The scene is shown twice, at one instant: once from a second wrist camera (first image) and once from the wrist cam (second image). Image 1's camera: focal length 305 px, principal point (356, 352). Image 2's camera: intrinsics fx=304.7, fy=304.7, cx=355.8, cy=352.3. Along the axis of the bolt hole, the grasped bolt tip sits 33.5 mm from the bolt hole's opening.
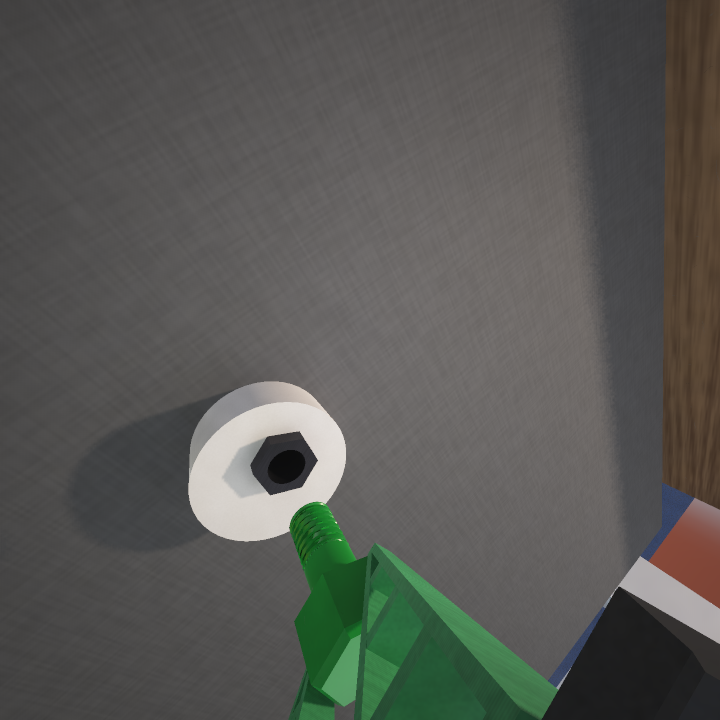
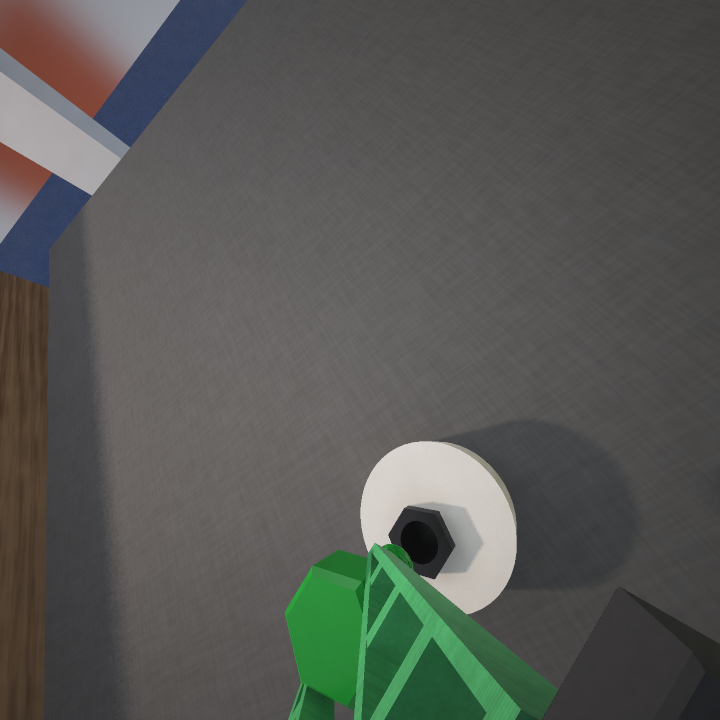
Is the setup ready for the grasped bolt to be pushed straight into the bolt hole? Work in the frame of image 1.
Yes. It's lined up and straight, so slide it straight in.
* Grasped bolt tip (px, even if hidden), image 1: (310, 519)
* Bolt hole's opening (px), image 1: (287, 467)
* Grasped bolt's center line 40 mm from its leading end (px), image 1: (359, 632)
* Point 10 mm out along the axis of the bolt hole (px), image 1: (292, 480)
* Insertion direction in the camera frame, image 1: [-0.45, -0.25, 0.86]
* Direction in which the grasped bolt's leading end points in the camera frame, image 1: [-0.44, -0.25, 0.86]
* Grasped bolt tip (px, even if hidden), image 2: (394, 567)
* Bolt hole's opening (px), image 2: (418, 542)
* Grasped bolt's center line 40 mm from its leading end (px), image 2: (341, 622)
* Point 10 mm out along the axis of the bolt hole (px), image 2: (412, 548)
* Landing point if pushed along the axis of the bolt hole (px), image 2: (418, 542)
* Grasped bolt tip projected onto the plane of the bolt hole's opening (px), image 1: (286, 467)
